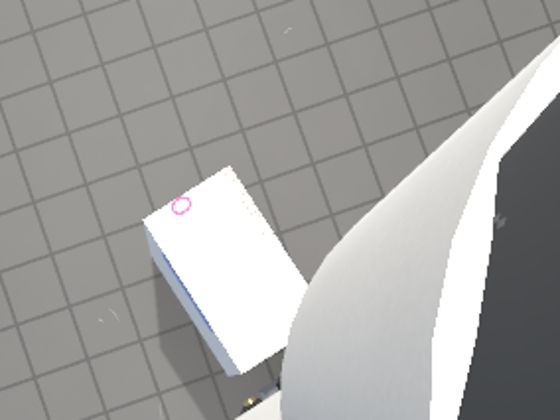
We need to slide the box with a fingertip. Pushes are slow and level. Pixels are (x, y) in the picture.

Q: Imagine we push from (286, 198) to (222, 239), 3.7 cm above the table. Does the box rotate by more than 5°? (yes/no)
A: yes

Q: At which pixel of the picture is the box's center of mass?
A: (228, 283)

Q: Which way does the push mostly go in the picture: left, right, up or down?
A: left
